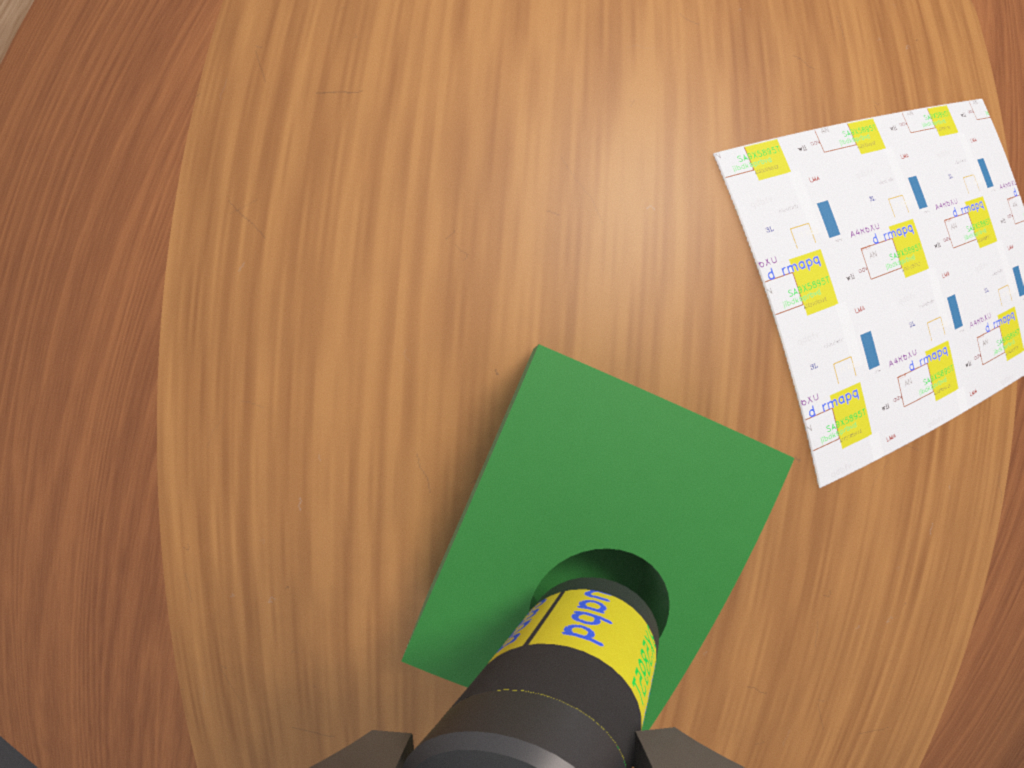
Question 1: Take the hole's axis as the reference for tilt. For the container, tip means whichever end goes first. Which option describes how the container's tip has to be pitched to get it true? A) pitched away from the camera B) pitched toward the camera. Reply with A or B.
B
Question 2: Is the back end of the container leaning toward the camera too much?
Yes
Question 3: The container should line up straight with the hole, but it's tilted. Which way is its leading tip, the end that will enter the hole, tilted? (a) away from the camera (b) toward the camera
a
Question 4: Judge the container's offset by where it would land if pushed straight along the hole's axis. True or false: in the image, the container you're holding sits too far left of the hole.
True
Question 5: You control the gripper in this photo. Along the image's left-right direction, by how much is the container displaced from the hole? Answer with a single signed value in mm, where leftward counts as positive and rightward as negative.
+3 mm
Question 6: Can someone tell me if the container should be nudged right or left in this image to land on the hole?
It should be nudged right.
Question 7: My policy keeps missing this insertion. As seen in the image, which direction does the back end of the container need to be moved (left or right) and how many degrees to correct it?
Right, 17 degrees
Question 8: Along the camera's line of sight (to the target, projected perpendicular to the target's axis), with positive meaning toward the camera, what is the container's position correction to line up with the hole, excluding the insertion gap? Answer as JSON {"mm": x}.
{"mm": -3}
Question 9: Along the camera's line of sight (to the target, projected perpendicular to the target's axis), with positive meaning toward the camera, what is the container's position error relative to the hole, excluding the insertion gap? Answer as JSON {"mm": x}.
{"mm": 3}
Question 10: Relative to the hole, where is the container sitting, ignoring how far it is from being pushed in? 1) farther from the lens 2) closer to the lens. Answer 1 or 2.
2
